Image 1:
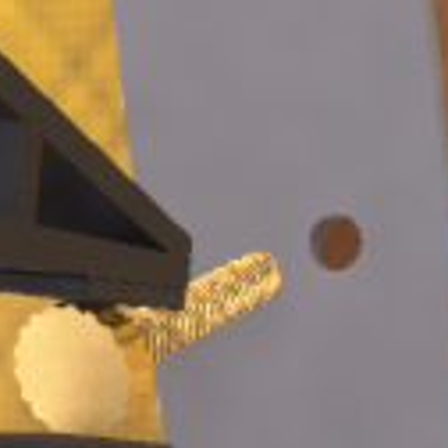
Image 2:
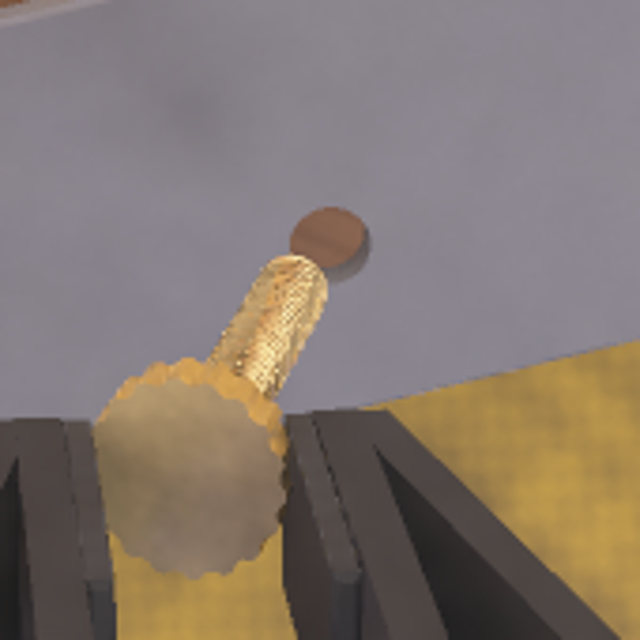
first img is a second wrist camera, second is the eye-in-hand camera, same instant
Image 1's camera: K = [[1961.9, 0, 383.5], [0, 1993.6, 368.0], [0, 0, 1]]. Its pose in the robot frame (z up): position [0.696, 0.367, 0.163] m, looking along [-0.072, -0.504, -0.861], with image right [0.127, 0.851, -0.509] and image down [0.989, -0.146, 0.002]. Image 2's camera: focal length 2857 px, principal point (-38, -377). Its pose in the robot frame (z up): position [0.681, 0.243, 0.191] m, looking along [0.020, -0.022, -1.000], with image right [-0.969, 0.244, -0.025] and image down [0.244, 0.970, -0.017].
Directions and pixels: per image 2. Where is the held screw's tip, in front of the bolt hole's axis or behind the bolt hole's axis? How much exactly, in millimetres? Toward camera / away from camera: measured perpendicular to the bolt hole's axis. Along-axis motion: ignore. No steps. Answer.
3.2 mm in front
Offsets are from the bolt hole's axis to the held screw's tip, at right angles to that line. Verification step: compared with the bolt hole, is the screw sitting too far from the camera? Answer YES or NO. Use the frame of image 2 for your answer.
NO
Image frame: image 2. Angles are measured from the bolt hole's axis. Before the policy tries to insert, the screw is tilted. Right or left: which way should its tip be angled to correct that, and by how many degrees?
Left, 15.7 degrees
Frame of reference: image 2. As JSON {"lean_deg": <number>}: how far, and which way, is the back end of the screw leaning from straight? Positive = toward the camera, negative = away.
{"lean_deg": 11.3}
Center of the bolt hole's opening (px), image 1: (335, 242)
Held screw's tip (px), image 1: (261, 274)
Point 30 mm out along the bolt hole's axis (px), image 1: (191, 204)
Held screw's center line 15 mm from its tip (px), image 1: (167, 324)
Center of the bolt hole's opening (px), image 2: (330, 245)
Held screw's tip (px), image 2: (293, 287)
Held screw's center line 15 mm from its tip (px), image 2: (239, 382)
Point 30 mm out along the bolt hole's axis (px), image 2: (423, 492)
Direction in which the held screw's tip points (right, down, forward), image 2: [0.29, -0.10, 0.95]
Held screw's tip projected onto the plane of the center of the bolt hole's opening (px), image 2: (268, 212)
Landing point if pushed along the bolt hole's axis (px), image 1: (307, 284)
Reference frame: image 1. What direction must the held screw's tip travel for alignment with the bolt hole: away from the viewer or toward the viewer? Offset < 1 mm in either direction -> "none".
Toward
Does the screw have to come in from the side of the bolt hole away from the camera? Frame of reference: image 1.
Yes
